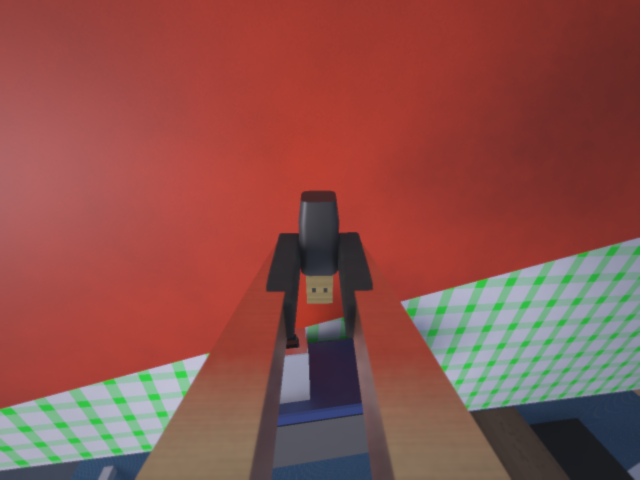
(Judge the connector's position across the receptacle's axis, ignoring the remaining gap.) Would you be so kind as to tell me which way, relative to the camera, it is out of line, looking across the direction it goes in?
Toward the camera
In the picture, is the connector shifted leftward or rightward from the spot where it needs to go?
It's shifted rightward.
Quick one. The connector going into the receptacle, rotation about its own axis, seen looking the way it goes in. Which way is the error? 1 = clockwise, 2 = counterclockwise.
1
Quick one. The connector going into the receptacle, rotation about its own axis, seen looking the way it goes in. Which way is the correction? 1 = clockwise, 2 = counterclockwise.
2
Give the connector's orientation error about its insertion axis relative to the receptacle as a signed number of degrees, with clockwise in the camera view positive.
7°
